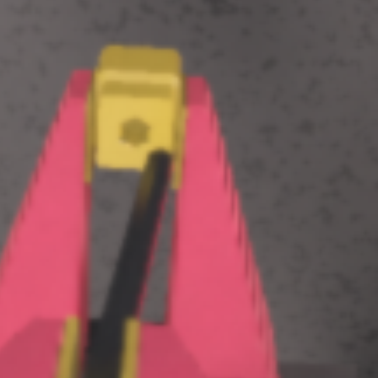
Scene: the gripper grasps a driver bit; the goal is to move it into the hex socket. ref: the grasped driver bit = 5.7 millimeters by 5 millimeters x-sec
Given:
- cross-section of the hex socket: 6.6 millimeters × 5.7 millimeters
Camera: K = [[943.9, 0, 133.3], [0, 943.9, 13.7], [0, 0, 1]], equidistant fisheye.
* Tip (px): x=160, y=159
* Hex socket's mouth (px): x=134, y=133
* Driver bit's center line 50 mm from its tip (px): x=123, y=308
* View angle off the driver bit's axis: 26 degrees
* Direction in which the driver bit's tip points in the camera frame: [0.13, -0.29, 0.95]
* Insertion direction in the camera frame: [0.04, -0.30, 0.95]
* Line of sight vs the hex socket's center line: 25 degrees
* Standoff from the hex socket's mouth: 5.4 mm
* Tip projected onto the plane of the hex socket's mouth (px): x=161, y=147
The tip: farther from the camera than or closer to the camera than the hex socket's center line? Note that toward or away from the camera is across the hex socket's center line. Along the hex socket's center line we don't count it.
Farther
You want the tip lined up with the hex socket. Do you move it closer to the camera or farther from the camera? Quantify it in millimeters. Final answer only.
Closer, 2.7 mm
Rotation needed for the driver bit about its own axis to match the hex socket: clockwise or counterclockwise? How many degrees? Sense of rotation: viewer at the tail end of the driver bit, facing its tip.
Hard to tell from this view: somewhere between 15 degrees clockwise and 16 degrees counterclockwise. A closer look or another angle would help.
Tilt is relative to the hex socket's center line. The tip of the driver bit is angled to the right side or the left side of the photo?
It is angled to the right side.
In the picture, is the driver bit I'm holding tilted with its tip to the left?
No
